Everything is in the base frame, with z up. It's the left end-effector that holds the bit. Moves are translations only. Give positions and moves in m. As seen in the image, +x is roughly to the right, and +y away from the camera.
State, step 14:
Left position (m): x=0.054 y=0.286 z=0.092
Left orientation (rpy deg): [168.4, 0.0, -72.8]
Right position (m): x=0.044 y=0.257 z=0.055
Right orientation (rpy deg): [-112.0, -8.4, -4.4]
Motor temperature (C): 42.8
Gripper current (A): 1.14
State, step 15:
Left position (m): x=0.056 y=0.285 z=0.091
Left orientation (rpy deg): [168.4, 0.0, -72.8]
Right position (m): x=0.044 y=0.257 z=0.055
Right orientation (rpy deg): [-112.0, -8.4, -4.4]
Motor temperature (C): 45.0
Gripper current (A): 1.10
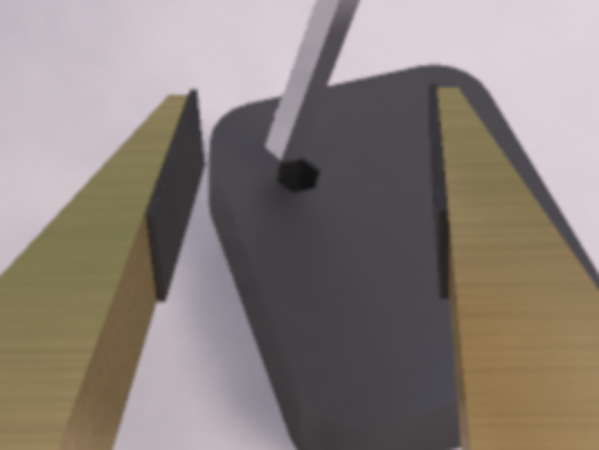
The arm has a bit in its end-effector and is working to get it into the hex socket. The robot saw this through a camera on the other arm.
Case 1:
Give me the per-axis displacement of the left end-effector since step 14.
x=0.002 y=-0.001 z=-0.001
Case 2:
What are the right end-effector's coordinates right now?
x=0.044 y=0.257 z=0.055
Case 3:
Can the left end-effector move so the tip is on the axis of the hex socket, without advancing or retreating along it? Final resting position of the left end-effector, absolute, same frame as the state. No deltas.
x=0.058 y=0.284 z=0.091
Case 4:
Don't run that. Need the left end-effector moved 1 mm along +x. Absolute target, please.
x=0.057 y=0.285 z=0.091
